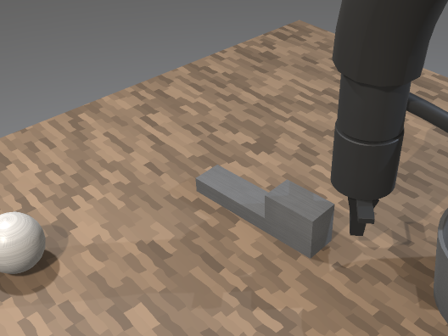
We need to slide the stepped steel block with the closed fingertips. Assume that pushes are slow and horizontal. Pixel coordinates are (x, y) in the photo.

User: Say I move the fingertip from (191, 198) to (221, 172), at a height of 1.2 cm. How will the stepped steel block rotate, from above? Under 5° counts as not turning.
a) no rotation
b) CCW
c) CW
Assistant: c
